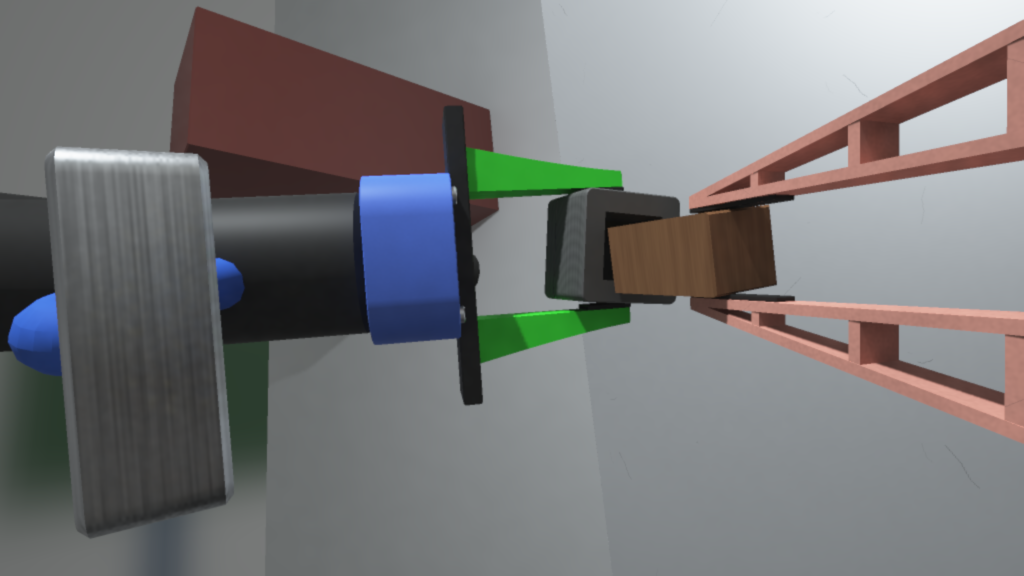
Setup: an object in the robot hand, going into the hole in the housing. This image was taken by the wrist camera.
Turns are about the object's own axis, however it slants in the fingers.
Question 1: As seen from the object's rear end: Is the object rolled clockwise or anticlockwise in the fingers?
anticlockwise
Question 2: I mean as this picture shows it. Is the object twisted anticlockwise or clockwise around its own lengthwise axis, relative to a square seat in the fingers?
anticlockwise
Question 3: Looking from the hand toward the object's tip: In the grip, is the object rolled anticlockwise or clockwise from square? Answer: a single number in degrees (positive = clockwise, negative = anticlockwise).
-7
